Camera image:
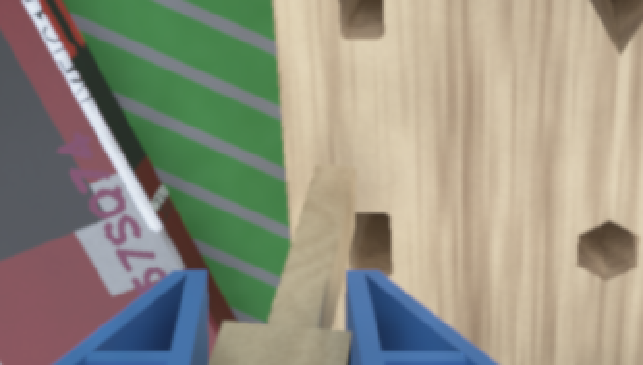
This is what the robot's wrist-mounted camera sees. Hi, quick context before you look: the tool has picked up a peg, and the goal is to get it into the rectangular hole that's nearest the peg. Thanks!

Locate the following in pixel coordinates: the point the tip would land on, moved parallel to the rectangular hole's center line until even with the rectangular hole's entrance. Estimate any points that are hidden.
(338,189)
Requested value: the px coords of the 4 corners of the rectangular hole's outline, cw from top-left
(347,211), (391,212), (392,277), (350,276)
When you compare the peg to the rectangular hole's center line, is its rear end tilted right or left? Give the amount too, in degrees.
3° right
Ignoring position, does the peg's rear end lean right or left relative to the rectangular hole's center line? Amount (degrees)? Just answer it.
3° right
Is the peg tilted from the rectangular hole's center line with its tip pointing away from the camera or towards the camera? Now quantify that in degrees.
4° towards
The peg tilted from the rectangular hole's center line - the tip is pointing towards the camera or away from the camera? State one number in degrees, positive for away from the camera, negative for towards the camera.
-4
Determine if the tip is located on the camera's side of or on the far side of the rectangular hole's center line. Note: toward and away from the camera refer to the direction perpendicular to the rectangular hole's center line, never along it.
camera's side
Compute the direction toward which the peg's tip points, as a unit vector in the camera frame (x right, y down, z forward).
[0.16, -0.54, 0.83]
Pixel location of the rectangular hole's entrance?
(370,245)
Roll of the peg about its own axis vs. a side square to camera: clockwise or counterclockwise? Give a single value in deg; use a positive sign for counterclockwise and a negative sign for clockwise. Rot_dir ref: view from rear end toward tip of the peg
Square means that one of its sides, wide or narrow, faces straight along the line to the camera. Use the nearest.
+12
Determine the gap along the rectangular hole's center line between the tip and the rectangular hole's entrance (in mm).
2.3
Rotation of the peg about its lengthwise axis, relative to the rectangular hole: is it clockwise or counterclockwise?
clockwise
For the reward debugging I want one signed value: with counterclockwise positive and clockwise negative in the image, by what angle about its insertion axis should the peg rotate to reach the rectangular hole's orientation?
4°
